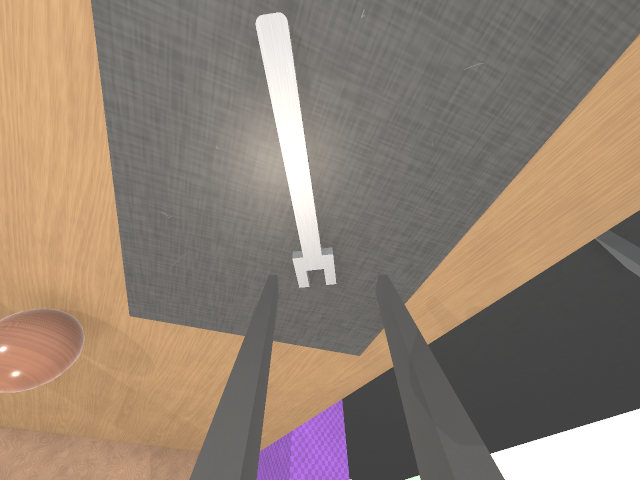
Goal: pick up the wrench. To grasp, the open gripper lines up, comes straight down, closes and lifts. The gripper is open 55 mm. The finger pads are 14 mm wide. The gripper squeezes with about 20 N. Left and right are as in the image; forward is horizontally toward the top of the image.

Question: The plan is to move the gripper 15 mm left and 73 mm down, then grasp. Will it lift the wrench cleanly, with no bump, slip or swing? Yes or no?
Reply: Yes
